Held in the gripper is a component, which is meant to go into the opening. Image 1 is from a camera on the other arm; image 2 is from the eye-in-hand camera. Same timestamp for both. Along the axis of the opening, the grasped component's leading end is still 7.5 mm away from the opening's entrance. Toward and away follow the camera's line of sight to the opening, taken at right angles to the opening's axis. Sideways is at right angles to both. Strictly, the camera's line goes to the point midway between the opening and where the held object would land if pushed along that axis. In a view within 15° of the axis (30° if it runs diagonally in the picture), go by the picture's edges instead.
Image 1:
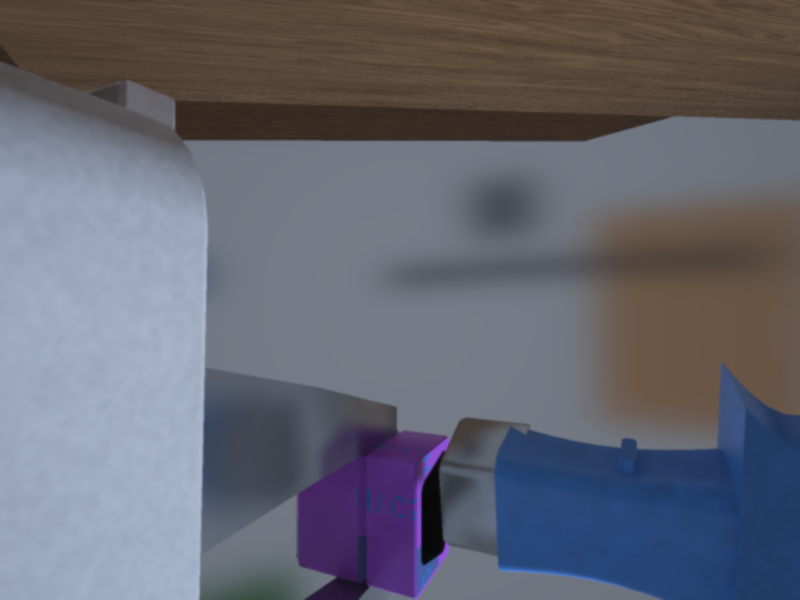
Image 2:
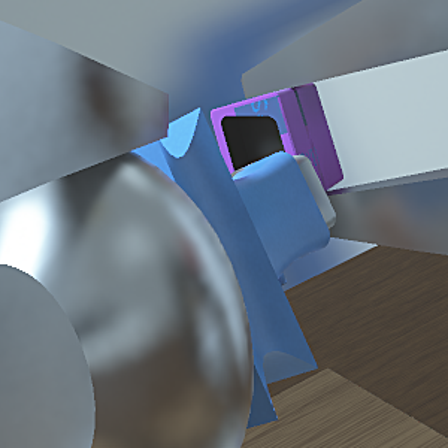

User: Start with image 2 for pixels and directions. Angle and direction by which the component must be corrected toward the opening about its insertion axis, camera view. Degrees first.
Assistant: 10° clockwise

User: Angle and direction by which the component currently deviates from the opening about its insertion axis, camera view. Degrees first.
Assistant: 10° counterclockwise

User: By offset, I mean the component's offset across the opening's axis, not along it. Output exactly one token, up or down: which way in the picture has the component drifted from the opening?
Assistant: down

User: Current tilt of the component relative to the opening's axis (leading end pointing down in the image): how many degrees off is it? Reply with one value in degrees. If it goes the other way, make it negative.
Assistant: 0

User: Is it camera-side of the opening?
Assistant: Yes.

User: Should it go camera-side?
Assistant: No.

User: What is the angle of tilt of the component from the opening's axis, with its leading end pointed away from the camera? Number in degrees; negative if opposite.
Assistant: 0
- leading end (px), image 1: (453, 485)
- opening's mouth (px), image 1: (434, 511)
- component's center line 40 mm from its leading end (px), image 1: (714, 530)
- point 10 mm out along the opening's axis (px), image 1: (482, 521)
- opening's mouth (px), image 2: (257, 155)
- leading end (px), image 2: (297, 197)
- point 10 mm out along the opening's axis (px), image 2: (240, 163)
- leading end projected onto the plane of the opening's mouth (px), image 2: (308, 190)
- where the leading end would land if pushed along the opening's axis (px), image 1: (415, 478)

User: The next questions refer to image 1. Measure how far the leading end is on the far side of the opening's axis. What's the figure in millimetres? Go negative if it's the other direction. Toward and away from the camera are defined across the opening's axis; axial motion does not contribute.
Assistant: -13.4
